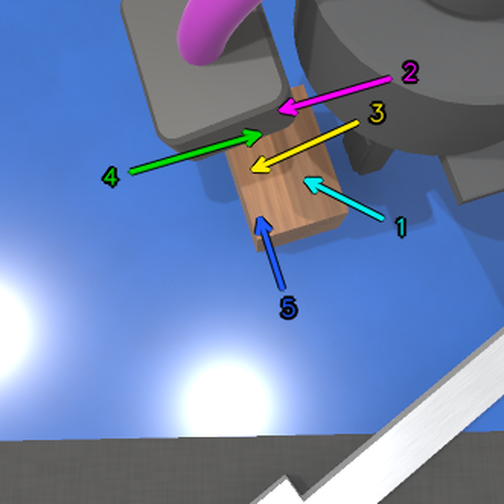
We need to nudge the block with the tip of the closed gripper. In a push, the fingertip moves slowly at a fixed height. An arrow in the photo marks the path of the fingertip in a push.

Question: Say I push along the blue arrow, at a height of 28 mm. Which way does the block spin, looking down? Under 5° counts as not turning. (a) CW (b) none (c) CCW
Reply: a
